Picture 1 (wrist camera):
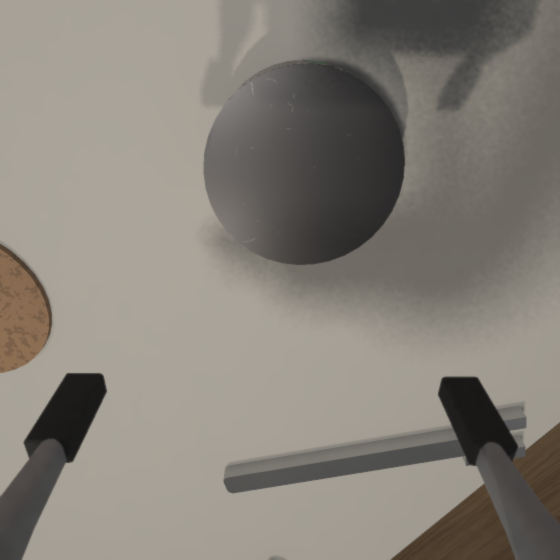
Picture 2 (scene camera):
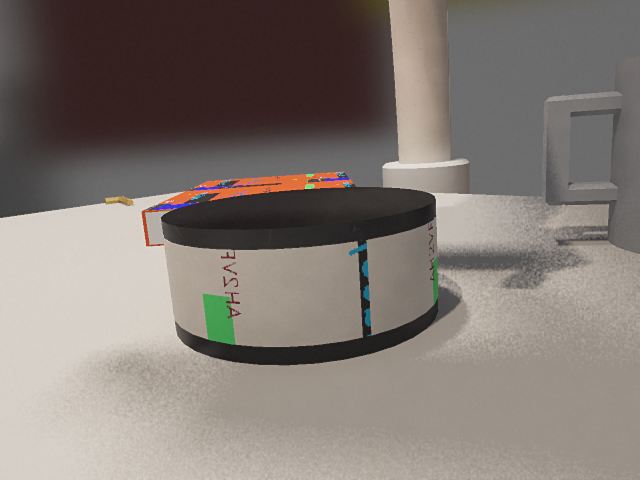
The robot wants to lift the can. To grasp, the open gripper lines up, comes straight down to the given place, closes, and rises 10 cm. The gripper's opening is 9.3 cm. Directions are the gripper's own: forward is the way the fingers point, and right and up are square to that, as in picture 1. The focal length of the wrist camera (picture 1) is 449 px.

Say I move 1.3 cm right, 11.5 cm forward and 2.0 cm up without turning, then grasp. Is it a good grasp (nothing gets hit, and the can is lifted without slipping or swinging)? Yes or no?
Yes

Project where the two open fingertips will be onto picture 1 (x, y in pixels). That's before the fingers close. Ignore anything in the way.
(206, 190) and (398, 193)

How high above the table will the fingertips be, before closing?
1.2 cm

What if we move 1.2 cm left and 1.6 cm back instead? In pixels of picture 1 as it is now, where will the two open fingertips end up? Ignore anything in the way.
(32, 426) and (409, 429)

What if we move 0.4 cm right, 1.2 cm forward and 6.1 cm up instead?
(96, 147) and (485, 154)

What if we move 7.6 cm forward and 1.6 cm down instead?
(169, 294) and (378, 297)

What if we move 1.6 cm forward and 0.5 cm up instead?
(120, 333) and (425, 337)

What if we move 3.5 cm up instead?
(81, 269) and (465, 274)

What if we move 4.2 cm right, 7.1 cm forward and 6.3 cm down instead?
(263, 384) and (454, 386)
